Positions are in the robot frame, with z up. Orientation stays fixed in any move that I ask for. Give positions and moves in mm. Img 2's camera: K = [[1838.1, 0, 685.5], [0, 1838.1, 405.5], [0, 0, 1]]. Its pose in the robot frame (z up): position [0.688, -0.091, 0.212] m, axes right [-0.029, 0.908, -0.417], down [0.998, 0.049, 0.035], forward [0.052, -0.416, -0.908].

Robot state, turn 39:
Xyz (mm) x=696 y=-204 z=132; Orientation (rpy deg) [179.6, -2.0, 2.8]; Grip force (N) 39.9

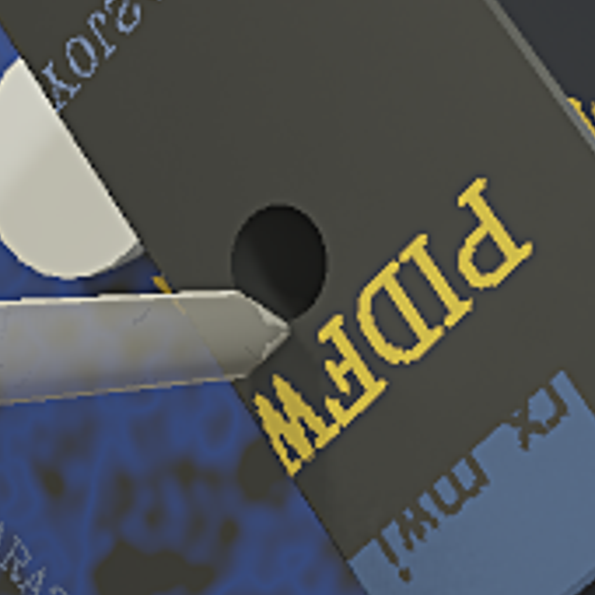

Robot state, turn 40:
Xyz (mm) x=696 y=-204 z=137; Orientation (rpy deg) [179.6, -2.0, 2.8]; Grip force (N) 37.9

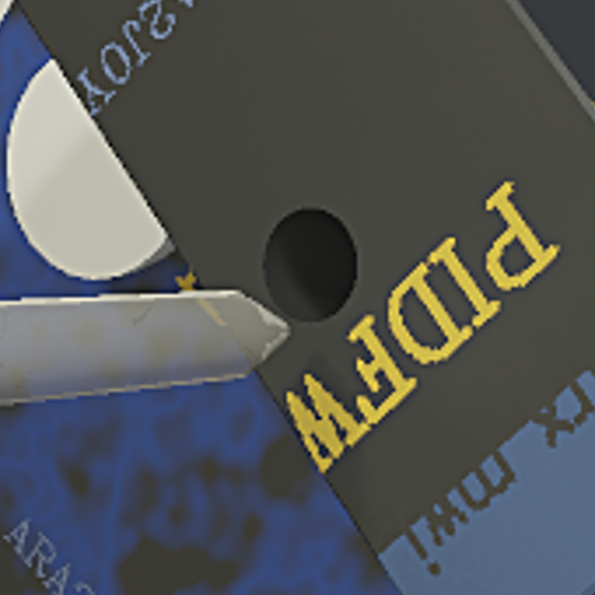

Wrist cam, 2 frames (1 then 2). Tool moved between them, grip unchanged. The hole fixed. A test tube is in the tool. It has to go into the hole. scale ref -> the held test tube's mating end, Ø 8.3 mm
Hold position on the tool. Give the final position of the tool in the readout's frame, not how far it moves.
x=696 y=-204 z=137
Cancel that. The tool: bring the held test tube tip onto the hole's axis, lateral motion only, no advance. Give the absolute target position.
x=689 y=-205 z=137
